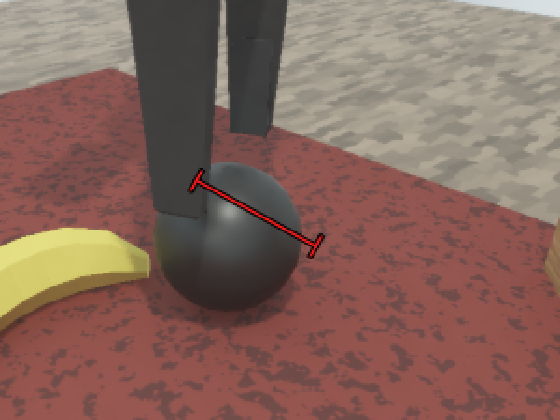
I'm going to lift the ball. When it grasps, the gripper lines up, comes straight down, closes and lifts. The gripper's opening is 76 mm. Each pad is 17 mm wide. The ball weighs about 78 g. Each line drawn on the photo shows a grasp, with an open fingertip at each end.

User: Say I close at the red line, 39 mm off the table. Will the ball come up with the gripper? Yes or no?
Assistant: Yes
